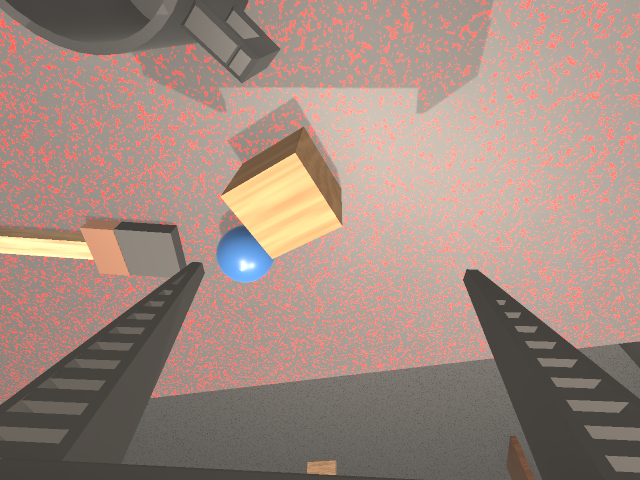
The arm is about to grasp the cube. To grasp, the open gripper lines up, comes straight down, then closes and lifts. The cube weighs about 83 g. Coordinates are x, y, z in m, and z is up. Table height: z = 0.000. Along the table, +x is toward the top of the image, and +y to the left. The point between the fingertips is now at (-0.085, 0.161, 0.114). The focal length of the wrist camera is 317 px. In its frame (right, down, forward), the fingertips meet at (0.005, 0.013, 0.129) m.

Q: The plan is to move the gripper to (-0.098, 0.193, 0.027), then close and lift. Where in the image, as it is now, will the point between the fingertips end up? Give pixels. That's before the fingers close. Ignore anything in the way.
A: (285, 199)

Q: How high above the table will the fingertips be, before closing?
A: 0.027 m

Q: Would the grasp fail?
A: No

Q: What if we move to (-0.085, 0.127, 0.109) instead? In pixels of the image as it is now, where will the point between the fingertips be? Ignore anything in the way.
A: (413, 264)
